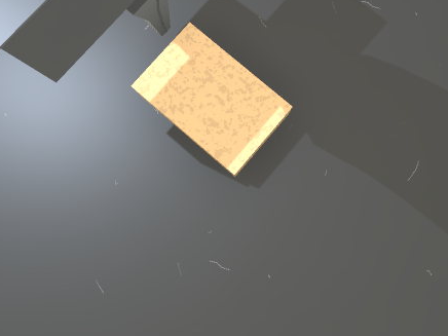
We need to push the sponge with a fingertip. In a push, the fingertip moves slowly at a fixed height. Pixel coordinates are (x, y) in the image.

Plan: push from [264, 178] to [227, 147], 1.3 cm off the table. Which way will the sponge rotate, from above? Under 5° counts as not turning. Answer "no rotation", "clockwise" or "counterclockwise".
clockwise
